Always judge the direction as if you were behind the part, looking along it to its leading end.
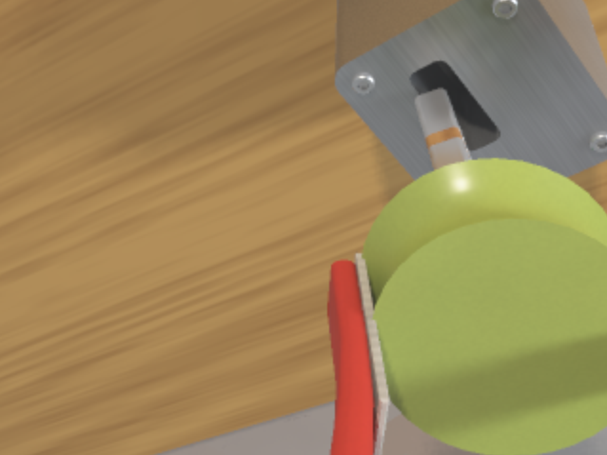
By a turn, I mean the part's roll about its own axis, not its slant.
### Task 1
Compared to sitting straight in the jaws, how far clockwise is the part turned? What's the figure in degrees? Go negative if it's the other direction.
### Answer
-24.0
